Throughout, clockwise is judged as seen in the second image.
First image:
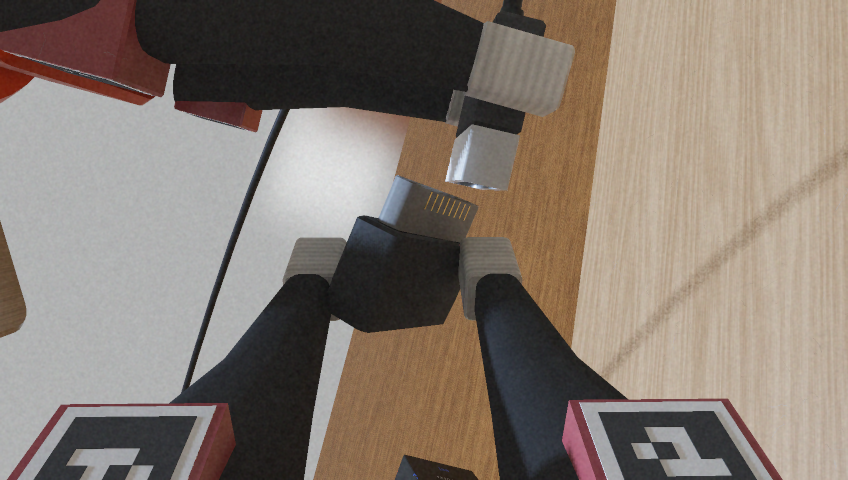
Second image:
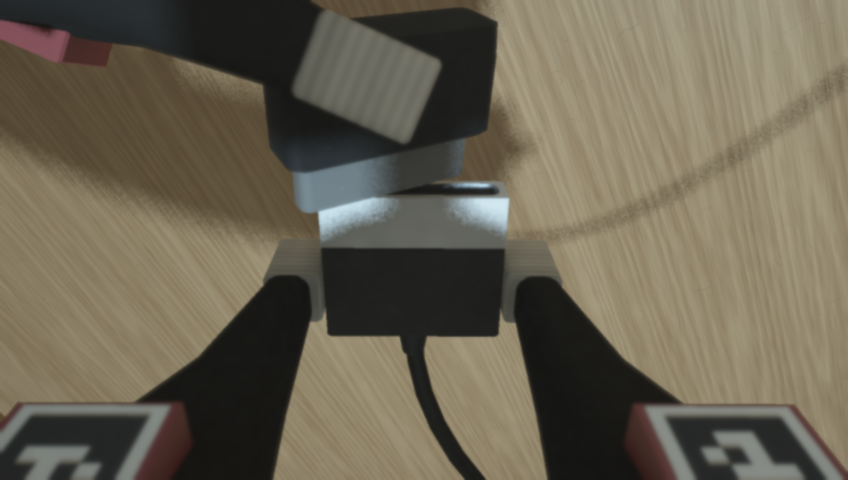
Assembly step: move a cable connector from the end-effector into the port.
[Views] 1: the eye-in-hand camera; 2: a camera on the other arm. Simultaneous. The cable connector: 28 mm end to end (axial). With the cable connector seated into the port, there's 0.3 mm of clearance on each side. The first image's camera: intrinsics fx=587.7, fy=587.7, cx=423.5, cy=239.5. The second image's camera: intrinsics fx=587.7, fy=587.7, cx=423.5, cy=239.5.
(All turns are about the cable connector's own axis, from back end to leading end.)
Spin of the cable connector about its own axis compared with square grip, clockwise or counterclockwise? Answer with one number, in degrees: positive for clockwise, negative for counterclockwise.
-30.6
